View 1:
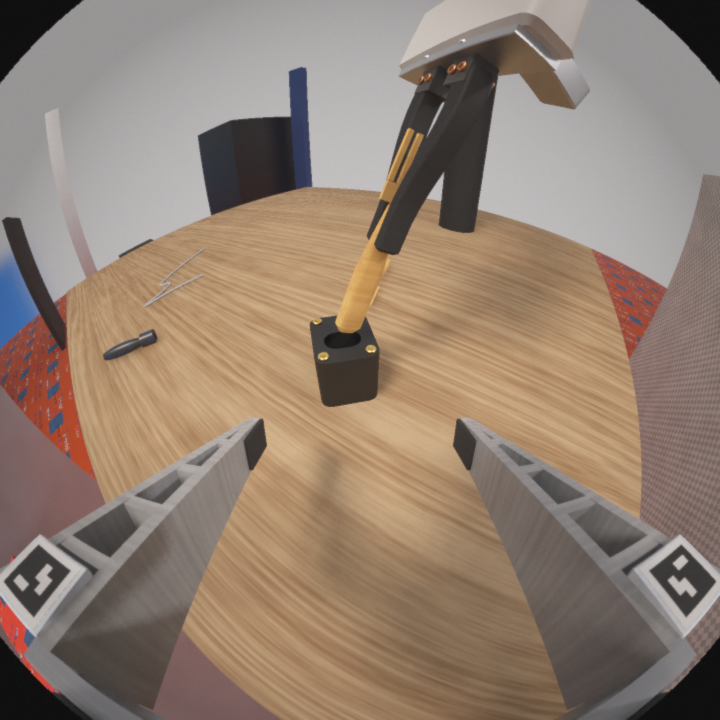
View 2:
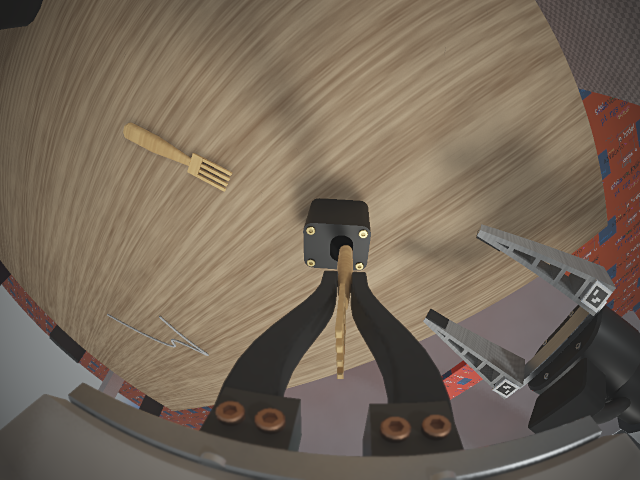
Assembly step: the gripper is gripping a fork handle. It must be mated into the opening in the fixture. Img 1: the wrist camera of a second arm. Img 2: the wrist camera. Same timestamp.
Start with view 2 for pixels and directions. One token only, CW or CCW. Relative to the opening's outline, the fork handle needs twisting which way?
CW

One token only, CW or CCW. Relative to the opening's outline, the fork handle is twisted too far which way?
CCW

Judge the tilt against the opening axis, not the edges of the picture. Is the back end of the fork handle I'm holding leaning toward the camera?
Yes.

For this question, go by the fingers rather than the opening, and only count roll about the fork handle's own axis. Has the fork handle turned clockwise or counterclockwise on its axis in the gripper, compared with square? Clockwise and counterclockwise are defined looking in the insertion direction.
counterclockwise

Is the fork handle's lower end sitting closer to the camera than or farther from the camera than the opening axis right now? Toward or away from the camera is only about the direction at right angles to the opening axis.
closer
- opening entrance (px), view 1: (342, 339)
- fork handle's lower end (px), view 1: (345, 330)
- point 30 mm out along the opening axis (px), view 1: (339, 297)
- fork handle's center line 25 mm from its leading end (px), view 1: (360, 293)
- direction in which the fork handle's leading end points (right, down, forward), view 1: [-0.33, 0.75, 0.57]
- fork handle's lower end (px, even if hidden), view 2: (346, 255)
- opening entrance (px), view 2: (341, 249)
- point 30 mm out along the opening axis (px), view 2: (339, 276)
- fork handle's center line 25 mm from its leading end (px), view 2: (345, 266)
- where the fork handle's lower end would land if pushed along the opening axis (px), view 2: (346, 247)
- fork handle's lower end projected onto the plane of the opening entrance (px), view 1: (346, 342)
